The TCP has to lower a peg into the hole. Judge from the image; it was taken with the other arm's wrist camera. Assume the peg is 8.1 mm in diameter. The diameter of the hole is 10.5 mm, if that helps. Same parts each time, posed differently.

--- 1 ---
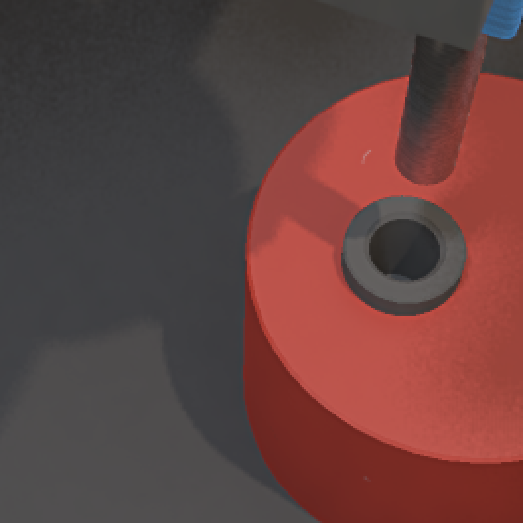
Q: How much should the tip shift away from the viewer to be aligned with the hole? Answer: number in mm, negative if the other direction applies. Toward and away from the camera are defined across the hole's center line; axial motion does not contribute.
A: 0.0
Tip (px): (425, 158)
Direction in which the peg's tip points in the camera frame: [0.02, 0.43, 0.90]
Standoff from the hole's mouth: 24.0 mm

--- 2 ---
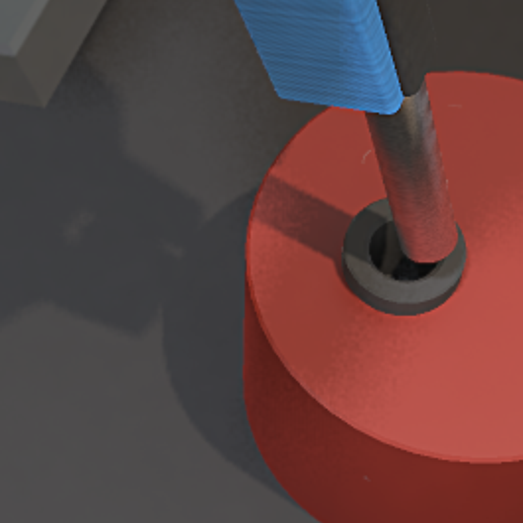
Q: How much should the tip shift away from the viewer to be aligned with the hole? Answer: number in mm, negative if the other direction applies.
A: +2.4
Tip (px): (428, 238)
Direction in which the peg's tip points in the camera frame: [0.26, 0.51, 0.82]
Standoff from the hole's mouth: 7.9 mm

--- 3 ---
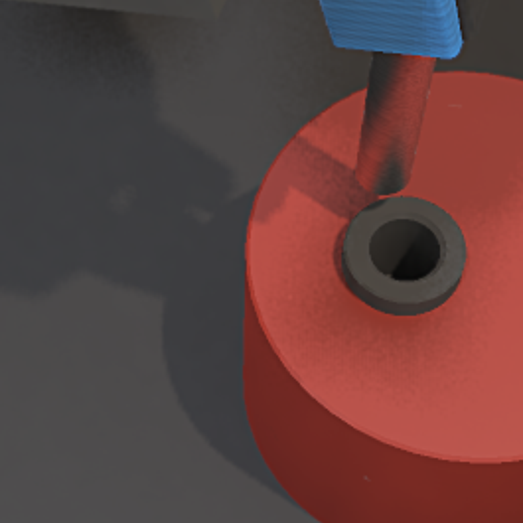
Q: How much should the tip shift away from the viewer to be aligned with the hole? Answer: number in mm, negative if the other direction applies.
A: -7.6
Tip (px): (383, 171)
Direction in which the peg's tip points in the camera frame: [0.02, 0.43, 0.90]
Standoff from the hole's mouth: 7.2 mm
